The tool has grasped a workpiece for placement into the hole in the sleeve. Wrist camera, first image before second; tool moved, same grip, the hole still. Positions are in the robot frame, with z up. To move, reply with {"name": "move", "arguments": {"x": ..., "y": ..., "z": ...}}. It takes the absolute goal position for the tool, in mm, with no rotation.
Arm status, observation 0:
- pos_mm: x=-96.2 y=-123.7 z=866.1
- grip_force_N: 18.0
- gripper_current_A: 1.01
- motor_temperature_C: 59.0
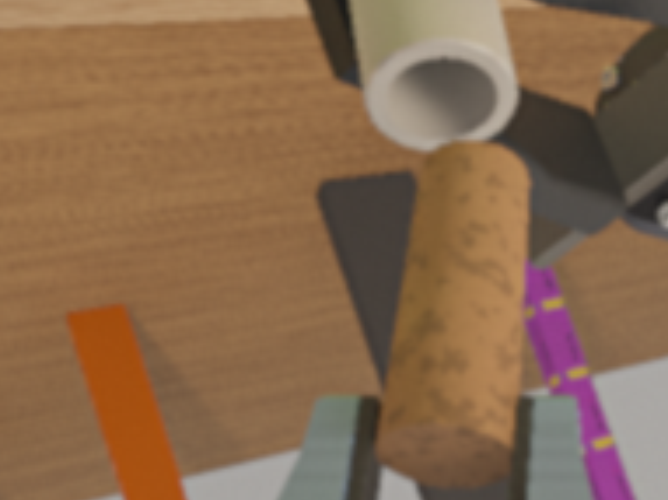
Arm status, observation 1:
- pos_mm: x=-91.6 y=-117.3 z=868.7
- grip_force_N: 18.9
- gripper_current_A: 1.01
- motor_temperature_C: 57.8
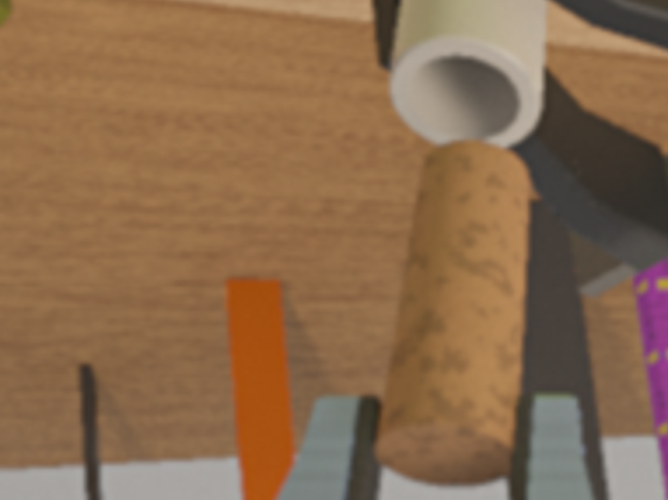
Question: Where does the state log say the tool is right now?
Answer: x=-91.6 y=-117.3 z=868.7

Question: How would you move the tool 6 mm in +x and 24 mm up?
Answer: {"name": "move", "arguments": {"x": -85.6, "y": -117.3, "z": 892.7}}

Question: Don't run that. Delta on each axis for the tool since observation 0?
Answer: x=4.6 y=6.4 z=2.6
